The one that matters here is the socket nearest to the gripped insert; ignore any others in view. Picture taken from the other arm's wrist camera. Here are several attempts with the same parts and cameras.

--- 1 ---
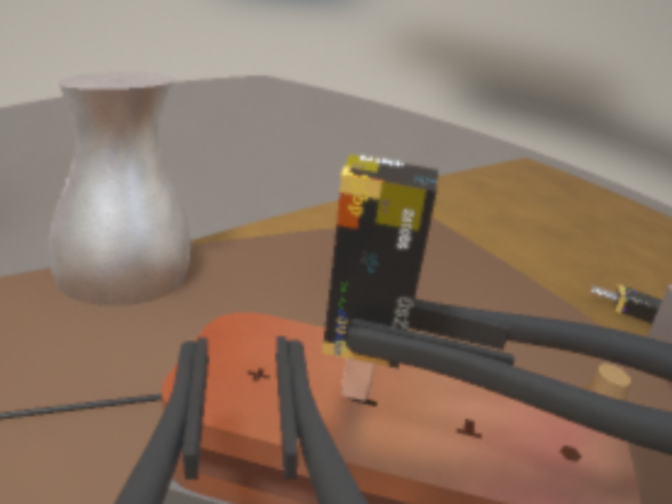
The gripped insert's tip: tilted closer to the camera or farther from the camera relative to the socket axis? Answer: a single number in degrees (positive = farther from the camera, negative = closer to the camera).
9
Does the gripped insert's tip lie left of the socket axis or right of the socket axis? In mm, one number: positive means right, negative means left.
-2.6
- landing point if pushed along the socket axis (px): [353, 400]
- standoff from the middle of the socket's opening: 1.5 mm

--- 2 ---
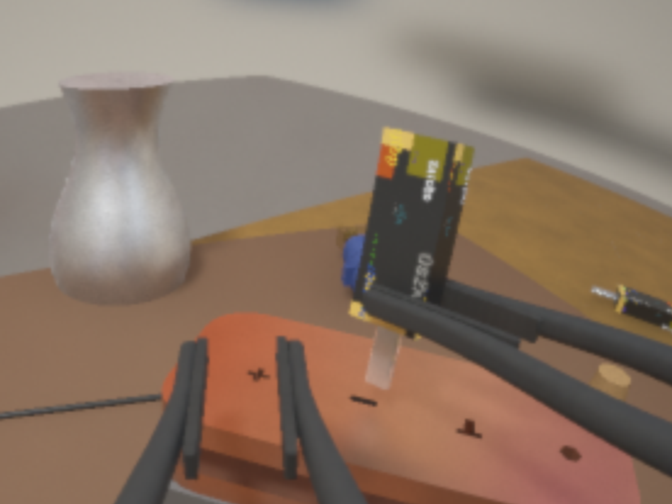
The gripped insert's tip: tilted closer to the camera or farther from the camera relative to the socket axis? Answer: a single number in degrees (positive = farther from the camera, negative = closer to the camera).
-11
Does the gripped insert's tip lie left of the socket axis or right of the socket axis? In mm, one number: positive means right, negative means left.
2.5
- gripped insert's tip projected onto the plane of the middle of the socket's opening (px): [372, 402]
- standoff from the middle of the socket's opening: 5.9 mm

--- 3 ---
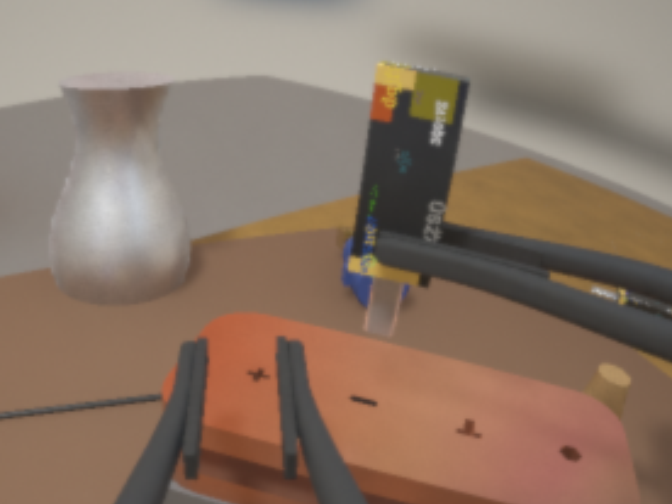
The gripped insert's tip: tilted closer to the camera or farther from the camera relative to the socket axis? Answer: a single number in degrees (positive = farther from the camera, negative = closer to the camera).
0
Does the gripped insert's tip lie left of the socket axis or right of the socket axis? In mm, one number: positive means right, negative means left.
0.0
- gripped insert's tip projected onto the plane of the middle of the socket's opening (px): [363, 400]
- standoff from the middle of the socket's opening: 21.2 mm

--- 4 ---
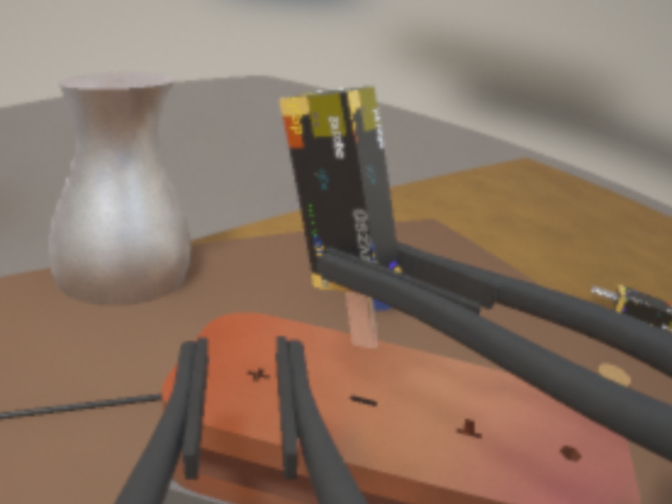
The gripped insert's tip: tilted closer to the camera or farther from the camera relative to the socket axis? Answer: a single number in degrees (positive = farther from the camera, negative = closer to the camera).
-3
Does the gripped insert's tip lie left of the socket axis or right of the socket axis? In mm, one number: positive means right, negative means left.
-2.5
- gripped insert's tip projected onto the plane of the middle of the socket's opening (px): [355, 391]
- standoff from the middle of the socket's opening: 14.7 mm

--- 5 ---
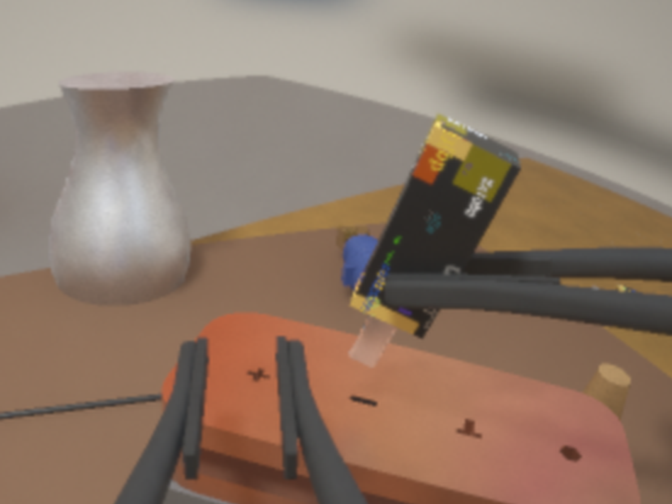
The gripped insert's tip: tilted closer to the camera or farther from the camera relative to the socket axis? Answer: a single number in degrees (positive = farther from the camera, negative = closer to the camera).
6
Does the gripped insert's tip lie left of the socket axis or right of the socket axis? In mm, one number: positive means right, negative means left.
-2.5
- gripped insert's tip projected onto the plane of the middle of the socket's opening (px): [354, 398]
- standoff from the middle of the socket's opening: 12.2 mm

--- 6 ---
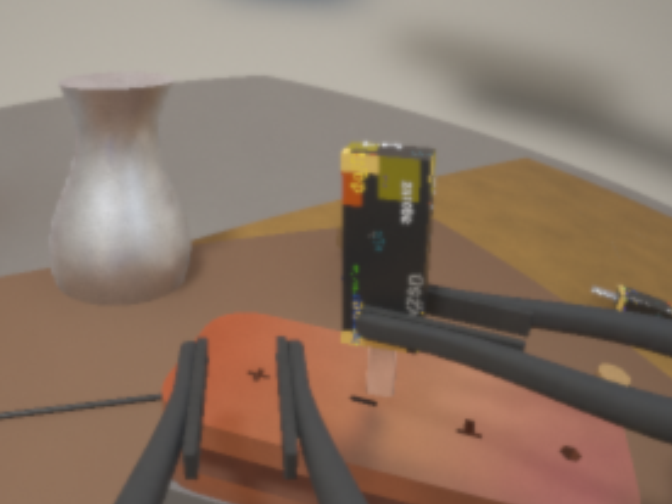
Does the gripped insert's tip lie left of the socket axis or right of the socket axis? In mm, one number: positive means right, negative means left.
3.8
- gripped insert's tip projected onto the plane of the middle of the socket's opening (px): [377, 403]
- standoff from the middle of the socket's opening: 3.5 mm

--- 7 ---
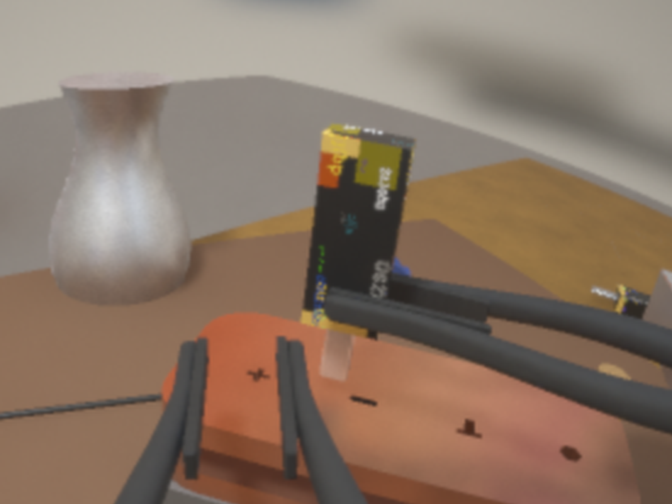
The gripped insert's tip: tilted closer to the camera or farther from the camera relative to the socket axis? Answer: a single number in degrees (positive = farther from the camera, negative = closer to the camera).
1
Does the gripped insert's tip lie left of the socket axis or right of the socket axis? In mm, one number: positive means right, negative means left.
-9.1
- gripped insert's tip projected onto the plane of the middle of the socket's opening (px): [330, 392]
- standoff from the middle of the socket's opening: 5.3 mm

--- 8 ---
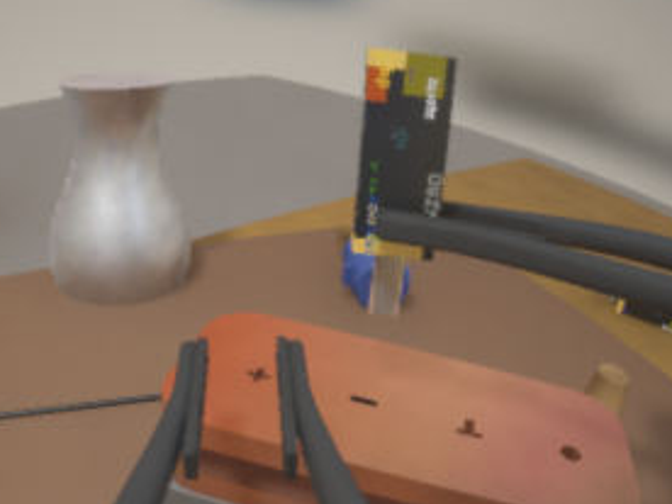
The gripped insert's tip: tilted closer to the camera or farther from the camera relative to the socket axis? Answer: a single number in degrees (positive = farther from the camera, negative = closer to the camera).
-4
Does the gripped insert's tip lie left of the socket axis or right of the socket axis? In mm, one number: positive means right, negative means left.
0.2
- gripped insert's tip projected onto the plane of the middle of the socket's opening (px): [366, 391]
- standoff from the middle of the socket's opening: 24.1 mm
